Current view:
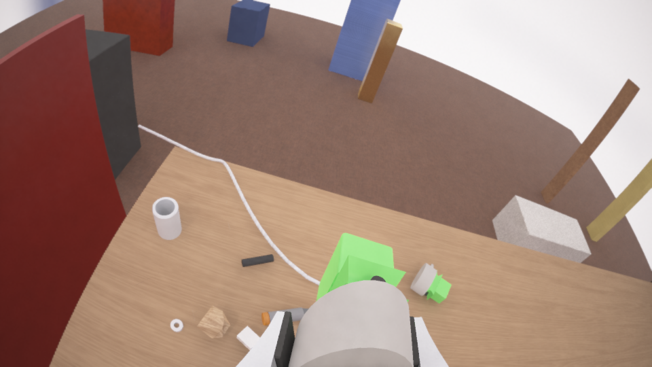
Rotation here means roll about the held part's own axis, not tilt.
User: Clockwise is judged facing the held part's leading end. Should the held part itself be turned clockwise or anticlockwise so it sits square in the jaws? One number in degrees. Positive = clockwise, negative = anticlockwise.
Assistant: 19
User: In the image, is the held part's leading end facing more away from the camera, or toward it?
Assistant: away
